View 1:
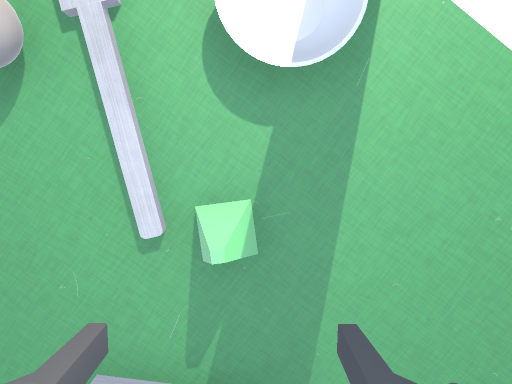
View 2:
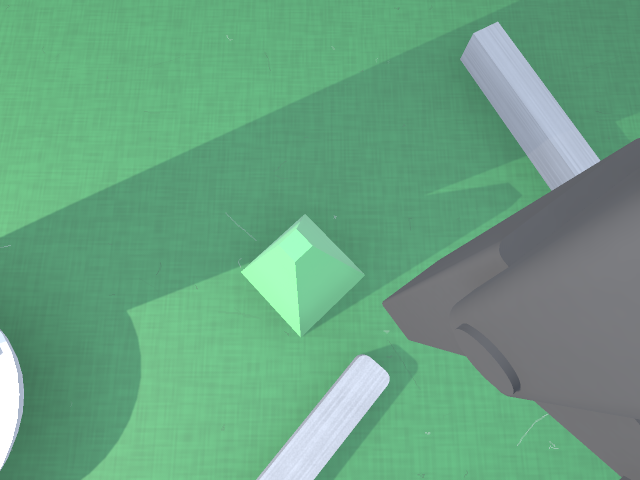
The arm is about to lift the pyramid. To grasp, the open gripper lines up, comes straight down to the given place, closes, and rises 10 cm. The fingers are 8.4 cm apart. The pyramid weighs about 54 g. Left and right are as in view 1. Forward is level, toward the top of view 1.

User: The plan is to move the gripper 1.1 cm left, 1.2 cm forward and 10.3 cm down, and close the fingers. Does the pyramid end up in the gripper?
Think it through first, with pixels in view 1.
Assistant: Open fingertips: [158, 235] and [282, 235]
Their height above the table: 4.7 cm
Way in: clear.
The fingers overlap it by 2.3 cm from their tips.
Width at the pads: 2.1 cm
Once gripped, the pads press on it about 15° from head-on.
Weight: about 54 g
Center of mass: [224, 236], 0.6 cm horizontally from the middle of where it's gripped
The pads can hold that.
Answer: Yes

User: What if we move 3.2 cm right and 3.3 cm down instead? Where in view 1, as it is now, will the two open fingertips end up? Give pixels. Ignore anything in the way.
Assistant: [207, 298] and [386, 298]

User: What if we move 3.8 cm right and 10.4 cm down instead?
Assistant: [230, 252] and [352, 252]

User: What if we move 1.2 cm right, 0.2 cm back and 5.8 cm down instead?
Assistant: [178, 281] and [332, 282]

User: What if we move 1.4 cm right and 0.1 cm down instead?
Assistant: [148, 336] and [374, 336]
